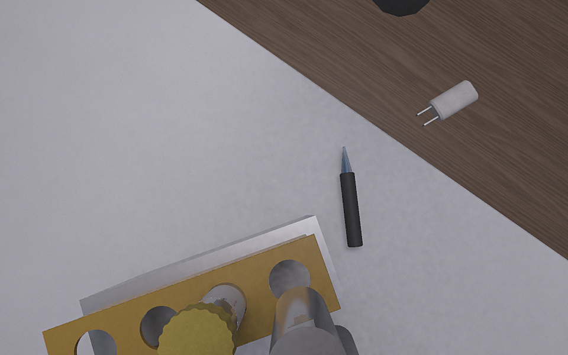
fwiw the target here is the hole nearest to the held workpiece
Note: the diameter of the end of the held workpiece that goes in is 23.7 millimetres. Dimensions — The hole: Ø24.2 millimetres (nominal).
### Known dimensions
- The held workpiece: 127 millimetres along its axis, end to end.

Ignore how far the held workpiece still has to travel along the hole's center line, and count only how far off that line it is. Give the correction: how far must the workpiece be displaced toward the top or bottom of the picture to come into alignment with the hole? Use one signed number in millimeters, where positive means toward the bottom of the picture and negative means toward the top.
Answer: -6.1 mm

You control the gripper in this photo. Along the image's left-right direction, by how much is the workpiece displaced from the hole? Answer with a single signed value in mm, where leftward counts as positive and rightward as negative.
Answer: -5.1 mm

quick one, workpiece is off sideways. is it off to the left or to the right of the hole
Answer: to the right

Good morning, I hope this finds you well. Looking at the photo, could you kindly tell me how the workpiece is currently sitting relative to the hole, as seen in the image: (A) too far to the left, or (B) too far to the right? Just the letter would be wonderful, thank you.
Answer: B
